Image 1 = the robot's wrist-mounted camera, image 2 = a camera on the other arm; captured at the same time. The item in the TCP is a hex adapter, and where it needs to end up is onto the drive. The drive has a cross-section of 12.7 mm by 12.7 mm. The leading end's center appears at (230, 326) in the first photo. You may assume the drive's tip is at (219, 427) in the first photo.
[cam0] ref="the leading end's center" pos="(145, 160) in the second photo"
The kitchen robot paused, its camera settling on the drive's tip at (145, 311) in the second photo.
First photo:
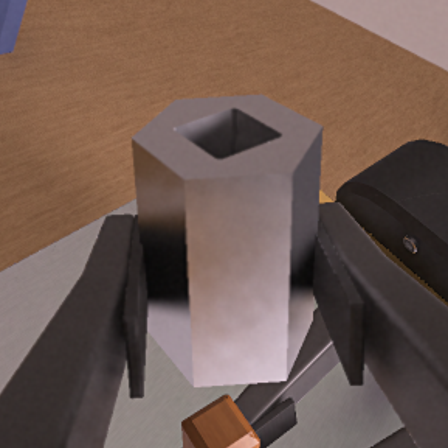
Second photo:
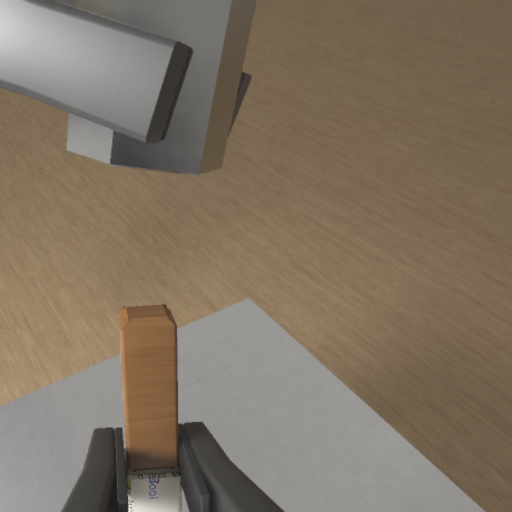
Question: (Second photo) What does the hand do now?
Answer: Tilt the hex adapter's back end 11 degrees left and 5 degrees farther from the camera, pivoting on its leading end. Twist it 2 degrees clockwise, as seen from its back end. Move the hex adapter 1.0 mm left and 3.1 mm farther from the camera. Then guide it straight on.
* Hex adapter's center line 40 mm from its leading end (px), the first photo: (227, 137)
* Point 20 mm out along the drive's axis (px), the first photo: (219, 375)
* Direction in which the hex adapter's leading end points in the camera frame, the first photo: [0.05, 0.91, 0.40]
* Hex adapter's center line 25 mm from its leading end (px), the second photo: (166, 10)
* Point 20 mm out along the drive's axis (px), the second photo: (142, 223)
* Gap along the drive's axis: 32.6 mm
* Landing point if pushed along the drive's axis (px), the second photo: (150, 315)
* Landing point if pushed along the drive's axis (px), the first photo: (230, 416)
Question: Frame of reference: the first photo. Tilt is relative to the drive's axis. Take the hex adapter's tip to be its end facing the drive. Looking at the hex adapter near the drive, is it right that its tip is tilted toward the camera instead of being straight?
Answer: Yes
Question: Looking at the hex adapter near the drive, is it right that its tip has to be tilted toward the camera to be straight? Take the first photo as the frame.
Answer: No
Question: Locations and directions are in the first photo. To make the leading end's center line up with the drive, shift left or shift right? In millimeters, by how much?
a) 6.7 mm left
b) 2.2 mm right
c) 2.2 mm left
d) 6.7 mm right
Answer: c
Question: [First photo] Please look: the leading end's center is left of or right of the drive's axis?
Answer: Right
